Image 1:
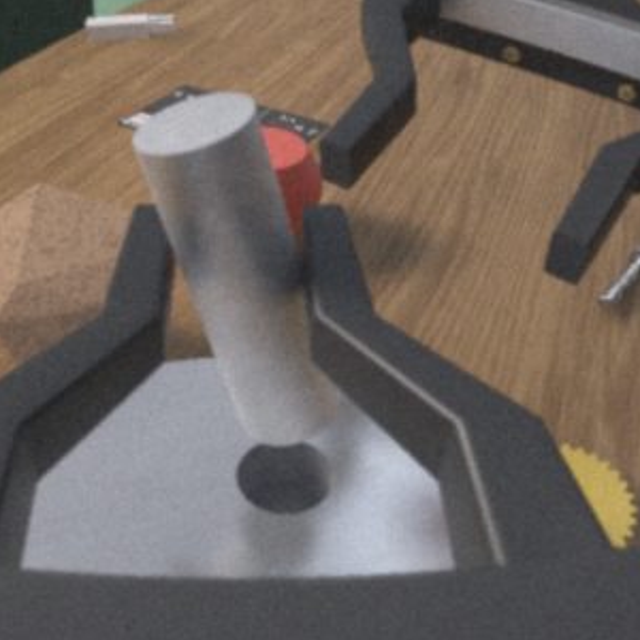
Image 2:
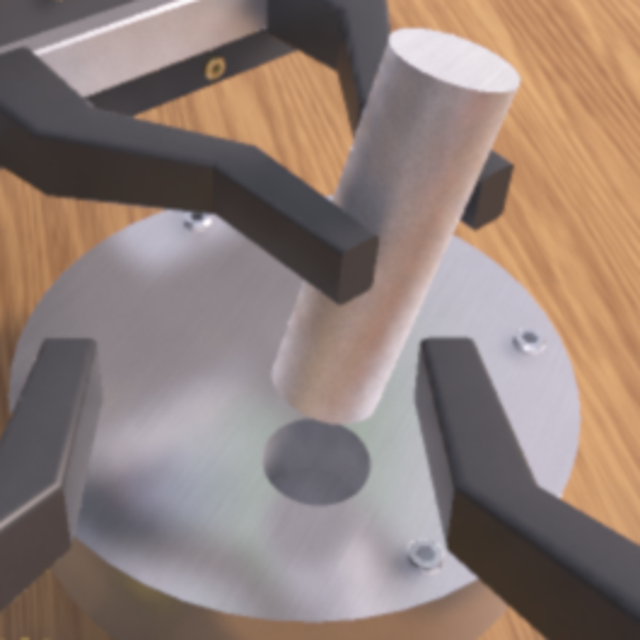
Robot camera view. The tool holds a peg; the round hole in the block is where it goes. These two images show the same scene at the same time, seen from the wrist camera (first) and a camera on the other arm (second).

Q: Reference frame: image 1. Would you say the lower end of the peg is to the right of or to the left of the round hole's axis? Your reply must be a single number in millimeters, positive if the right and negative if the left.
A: 0.0

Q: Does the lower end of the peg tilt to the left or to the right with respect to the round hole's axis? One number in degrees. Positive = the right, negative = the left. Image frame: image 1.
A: 16
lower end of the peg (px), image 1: (289, 407)
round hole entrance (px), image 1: (285, 475)
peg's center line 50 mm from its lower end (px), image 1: (218, 195)
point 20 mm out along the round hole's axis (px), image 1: (289, 414)
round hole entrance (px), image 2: (316, 460)
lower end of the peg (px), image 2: (324, 385)
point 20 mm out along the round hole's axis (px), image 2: (324, 393)
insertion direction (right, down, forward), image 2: [-0.02, 0.70, 0.71]
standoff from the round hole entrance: 21.9 mm
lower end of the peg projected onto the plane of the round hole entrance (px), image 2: (316, 460)
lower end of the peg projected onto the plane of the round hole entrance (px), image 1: (285, 475)

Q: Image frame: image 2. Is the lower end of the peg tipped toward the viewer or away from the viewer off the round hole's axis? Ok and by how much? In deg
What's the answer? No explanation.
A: toward, 10°
